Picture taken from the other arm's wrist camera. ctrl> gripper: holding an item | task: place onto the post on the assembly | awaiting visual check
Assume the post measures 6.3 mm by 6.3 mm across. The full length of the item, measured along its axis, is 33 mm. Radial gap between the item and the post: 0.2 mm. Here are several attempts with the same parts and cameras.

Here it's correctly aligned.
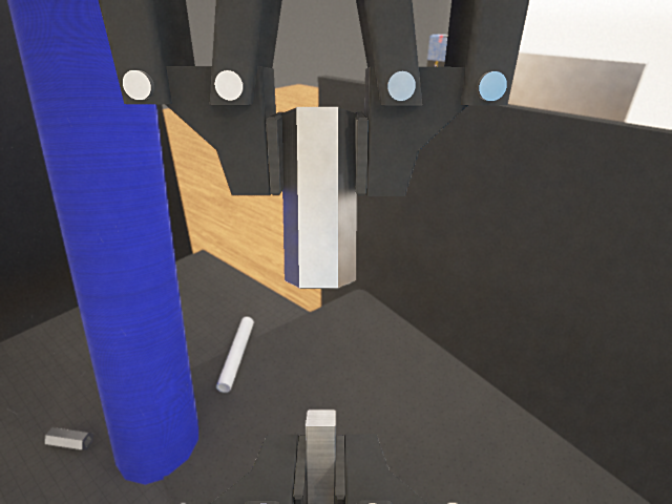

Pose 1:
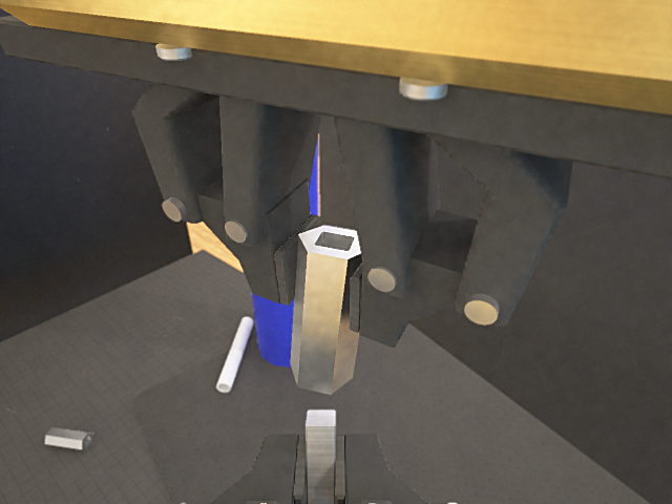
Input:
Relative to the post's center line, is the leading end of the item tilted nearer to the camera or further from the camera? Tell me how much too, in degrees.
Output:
further, 18°
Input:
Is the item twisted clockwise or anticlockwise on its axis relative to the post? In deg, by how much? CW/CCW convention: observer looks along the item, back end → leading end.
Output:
clockwise, 11°
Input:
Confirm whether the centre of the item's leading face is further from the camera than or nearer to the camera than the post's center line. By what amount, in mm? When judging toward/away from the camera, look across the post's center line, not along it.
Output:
further, 5.6 mm
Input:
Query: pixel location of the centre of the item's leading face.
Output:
[321, 371]
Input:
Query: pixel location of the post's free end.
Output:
[321, 417]
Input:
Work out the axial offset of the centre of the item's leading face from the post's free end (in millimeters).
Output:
8.2 mm

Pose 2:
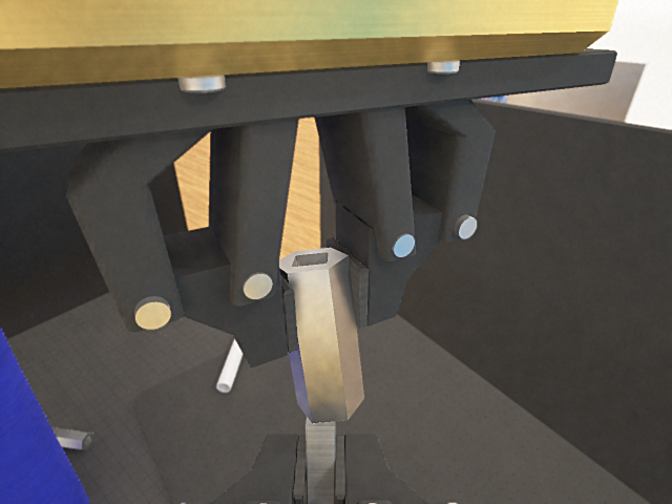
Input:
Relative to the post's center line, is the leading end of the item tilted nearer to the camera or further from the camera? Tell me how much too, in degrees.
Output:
further, 9°
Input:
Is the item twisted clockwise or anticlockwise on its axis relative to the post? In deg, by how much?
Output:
clockwise, 1°
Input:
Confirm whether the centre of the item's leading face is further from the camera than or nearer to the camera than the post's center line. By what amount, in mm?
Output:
further, 0.5 mm
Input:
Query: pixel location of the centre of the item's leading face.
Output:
[331, 402]
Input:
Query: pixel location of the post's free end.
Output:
[321, 417]
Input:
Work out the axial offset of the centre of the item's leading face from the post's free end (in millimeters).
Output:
3.4 mm

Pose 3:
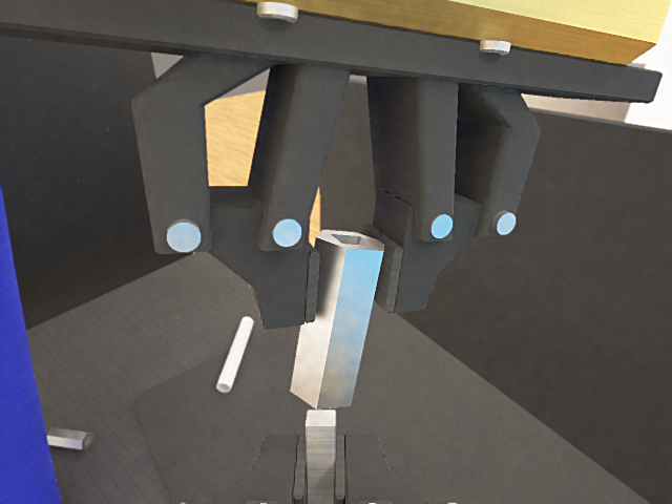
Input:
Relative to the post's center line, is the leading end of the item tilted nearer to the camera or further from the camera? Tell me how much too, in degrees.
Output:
further, 7°
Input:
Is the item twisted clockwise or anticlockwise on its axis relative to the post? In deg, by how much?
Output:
anticlockwise, 22°
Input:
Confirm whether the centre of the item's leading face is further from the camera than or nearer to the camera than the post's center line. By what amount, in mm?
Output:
nearer, 1.1 mm
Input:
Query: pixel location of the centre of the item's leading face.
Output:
[323, 389]
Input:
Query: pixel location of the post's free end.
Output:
[321, 417]
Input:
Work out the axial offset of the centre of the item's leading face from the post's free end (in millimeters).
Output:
7.3 mm

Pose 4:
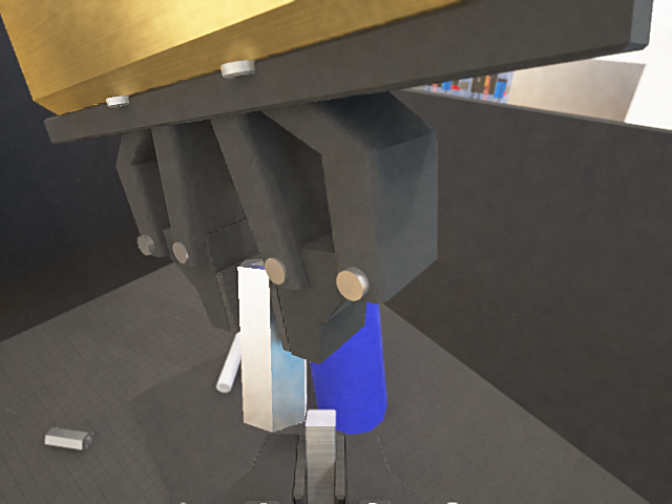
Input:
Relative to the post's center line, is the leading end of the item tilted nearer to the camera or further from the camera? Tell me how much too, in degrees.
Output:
0°
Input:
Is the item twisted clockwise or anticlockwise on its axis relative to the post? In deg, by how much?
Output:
clockwise, 27°
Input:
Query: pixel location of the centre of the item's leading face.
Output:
[276, 413]
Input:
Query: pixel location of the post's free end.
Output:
[321, 417]
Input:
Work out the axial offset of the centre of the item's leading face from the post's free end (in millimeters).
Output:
1.2 mm

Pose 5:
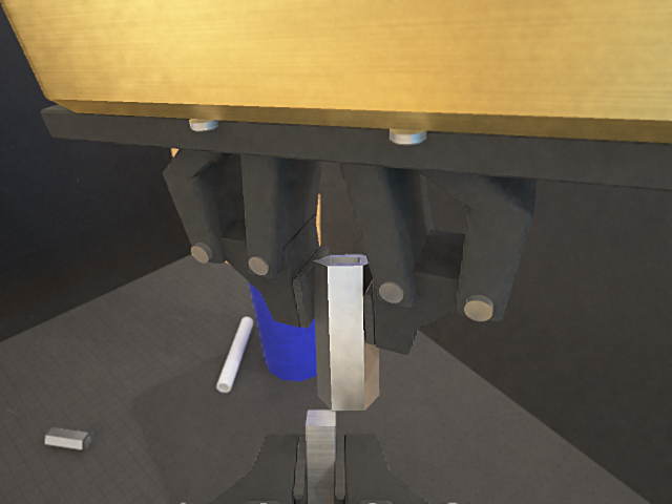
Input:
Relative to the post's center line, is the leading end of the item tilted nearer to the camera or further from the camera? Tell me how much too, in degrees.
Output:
further, 1°
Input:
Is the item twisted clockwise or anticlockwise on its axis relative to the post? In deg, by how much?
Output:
clockwise, 2°
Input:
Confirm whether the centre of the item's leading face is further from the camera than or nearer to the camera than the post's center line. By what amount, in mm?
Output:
further, 8.4 mm
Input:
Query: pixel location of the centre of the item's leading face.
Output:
[348, 396]
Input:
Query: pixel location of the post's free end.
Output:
[321, 417]
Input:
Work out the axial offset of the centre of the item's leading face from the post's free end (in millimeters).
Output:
0.3 mm

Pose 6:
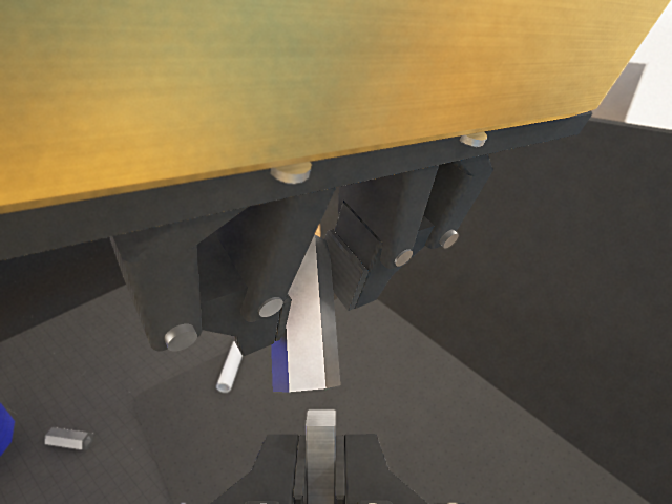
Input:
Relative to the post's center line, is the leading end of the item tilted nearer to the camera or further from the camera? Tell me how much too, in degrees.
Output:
nearer, 25°
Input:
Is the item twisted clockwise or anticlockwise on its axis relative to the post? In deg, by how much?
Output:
anticlockwise, 6°
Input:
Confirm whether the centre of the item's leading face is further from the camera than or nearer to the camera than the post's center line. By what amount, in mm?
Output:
further, 0.7 mm
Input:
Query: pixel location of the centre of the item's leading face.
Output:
[307, 390]
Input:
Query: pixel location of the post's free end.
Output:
[321, 417]
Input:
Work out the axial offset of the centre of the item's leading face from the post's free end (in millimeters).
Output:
6.3 mm

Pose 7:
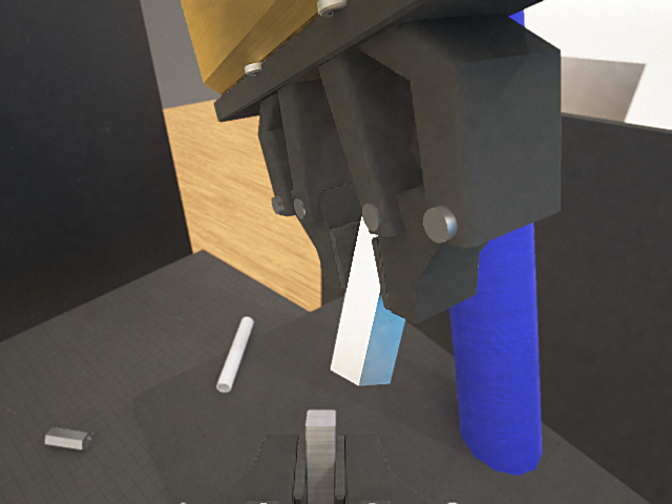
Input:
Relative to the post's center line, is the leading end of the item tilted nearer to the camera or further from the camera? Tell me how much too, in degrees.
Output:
further, 3°
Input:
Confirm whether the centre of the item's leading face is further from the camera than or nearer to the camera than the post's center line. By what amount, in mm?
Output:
further, 1.9 mm
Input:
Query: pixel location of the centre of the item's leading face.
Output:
[360, 369]
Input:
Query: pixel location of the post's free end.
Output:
[321, 417]
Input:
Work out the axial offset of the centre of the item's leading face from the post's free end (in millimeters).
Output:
10.4 mm
